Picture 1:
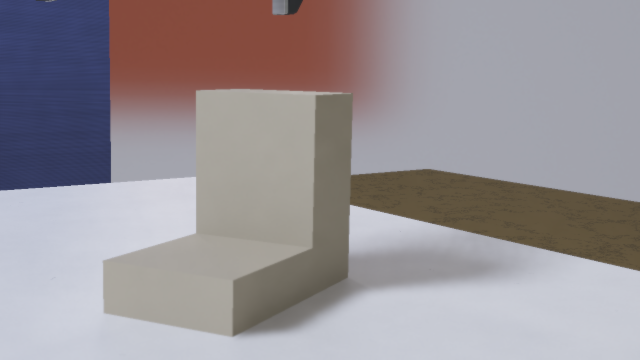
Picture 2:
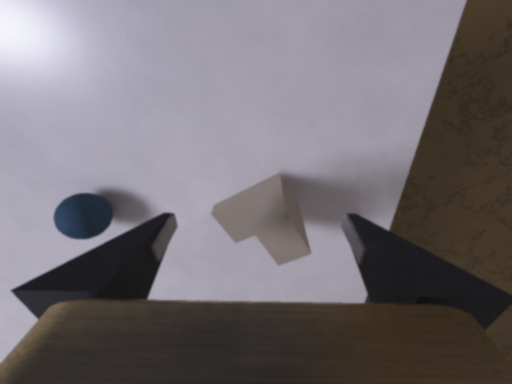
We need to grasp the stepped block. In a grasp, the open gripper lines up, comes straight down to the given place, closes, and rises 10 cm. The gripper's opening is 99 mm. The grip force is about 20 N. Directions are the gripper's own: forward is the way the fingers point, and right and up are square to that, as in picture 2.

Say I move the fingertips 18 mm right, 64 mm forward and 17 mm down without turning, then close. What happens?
It slips out as the fingers close.

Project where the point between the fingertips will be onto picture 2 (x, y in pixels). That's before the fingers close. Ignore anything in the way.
(280, 190)

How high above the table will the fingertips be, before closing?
40 mm
